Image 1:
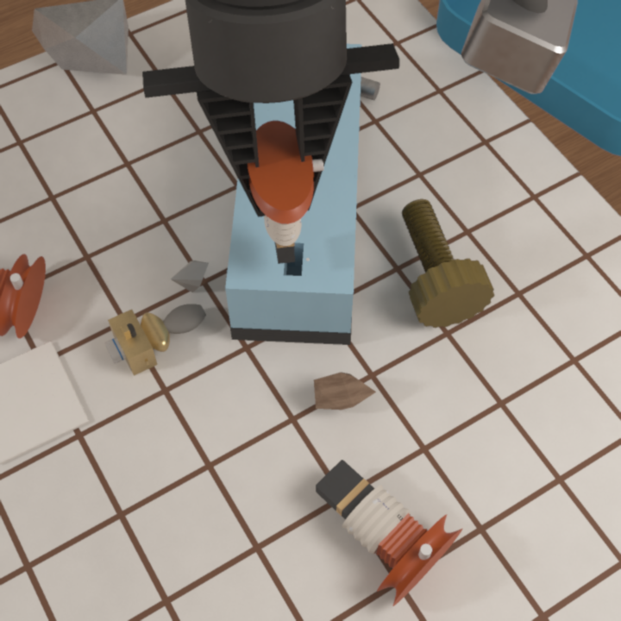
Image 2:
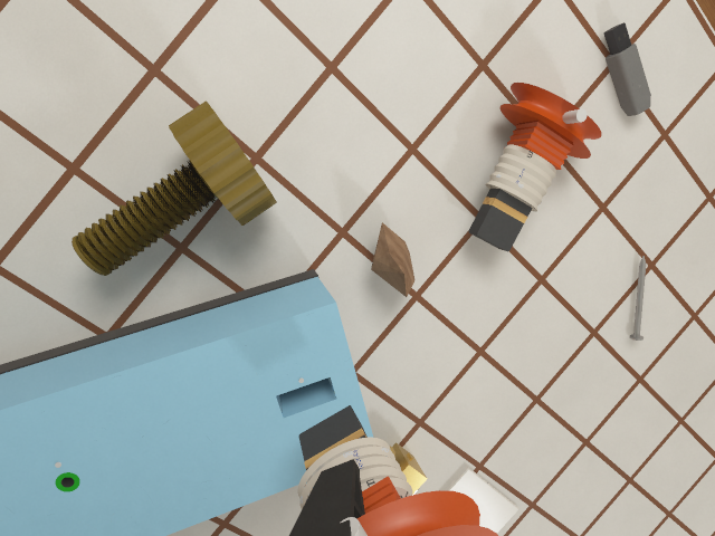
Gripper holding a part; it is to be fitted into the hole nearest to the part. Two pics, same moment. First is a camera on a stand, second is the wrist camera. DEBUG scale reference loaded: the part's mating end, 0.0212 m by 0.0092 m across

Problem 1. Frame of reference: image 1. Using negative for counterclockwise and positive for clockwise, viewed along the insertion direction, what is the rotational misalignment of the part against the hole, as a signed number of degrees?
-12°

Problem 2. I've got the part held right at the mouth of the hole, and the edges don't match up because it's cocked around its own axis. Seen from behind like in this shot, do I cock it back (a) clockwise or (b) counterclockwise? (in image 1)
a

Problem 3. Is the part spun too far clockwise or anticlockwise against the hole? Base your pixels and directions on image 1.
anticlockwise

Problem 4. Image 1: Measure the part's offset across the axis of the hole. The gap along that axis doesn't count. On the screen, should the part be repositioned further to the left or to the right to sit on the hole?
It should be repositioned further to the right.

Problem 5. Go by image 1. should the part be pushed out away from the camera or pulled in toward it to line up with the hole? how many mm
pushed out away from the camera, 4.3 mm

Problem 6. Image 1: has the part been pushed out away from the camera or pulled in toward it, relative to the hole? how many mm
pulled in toward the camera, 4.3 mm

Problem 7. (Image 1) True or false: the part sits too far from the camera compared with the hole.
False
